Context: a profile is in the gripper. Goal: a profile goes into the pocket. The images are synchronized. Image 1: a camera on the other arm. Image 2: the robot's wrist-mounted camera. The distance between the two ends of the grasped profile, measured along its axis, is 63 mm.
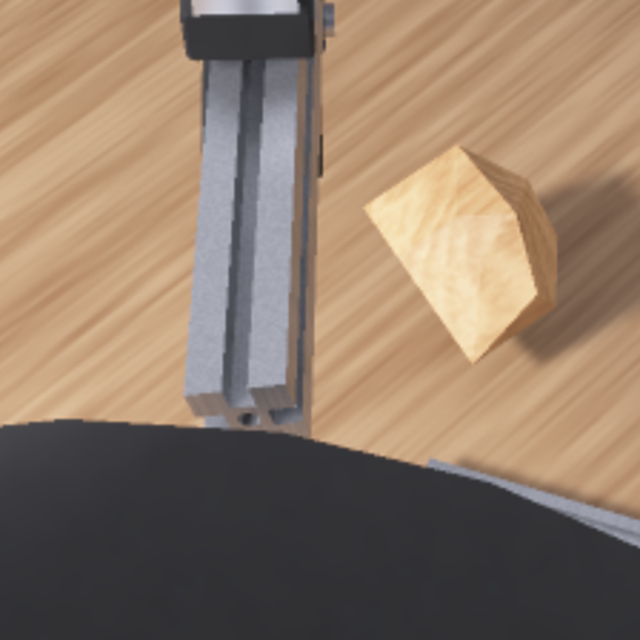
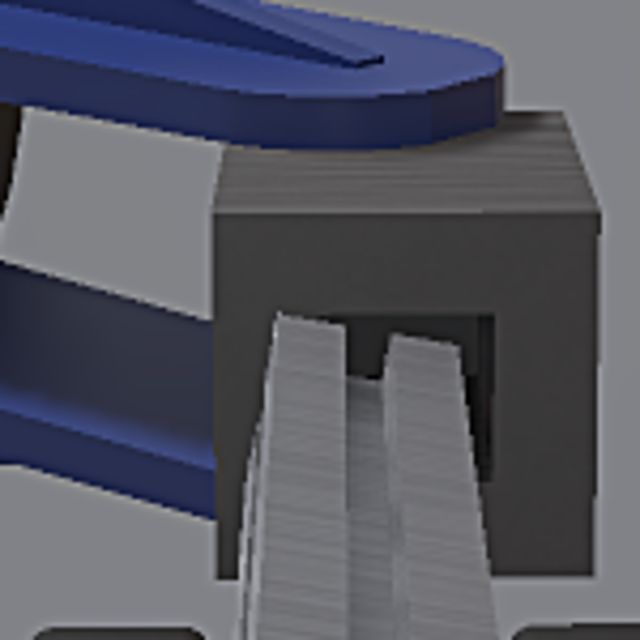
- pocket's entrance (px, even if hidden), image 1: (278, 529)
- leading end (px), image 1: (248, 420)
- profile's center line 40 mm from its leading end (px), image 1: (264, 122)
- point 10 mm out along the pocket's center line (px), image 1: (279, 443)
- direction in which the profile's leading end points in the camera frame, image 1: [0.03, 0.88, -0.48]
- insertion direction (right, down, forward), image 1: [0.06, 0.88, -0.48]
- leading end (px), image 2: (351, 414)
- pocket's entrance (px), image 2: (405, 398)
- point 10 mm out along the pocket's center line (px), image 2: (409, 457)
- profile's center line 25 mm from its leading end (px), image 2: (354, 612)
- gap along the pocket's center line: 10.6 mm
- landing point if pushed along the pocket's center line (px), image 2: (351, 354)
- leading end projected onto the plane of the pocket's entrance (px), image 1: (247, 513)
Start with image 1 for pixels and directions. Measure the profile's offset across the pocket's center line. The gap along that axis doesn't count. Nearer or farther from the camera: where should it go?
farther
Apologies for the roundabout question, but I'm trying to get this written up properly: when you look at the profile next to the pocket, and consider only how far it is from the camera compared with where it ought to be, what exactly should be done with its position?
Move it farther from the camera
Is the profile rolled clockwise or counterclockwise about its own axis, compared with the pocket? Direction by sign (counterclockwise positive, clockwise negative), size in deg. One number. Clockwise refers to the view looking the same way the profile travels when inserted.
-11
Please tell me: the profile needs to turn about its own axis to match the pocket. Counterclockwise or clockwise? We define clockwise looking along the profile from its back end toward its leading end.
counterclockwise
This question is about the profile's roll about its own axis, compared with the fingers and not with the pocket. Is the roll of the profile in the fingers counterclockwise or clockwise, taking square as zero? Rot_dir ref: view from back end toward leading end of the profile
clockwise
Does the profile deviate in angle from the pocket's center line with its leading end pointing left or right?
left
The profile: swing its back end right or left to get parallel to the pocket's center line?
left
